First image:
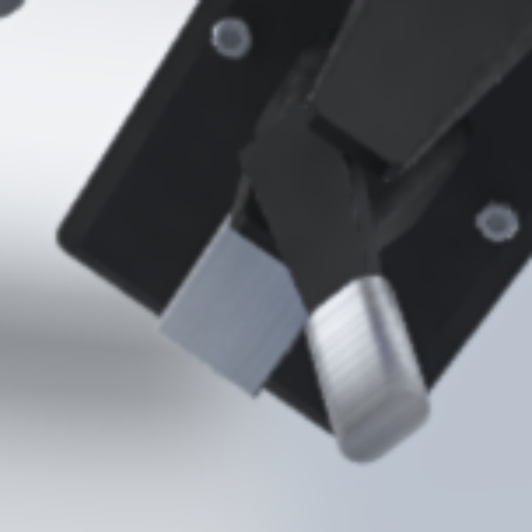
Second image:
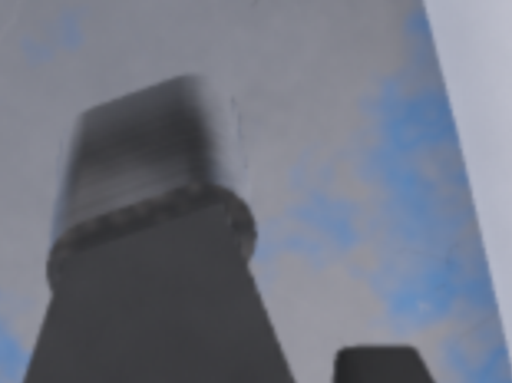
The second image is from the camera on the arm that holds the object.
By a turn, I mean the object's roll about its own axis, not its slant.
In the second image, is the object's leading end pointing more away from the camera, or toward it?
Away

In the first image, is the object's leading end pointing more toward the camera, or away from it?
Toward

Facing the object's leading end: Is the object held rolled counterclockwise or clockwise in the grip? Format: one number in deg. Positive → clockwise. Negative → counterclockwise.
19

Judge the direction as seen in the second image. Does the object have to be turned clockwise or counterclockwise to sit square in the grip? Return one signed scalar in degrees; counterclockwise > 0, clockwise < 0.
-19

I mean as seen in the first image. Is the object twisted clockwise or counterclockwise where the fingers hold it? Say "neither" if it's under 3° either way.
Clockwise

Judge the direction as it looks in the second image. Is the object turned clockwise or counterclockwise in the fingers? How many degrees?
19° counterclockwise
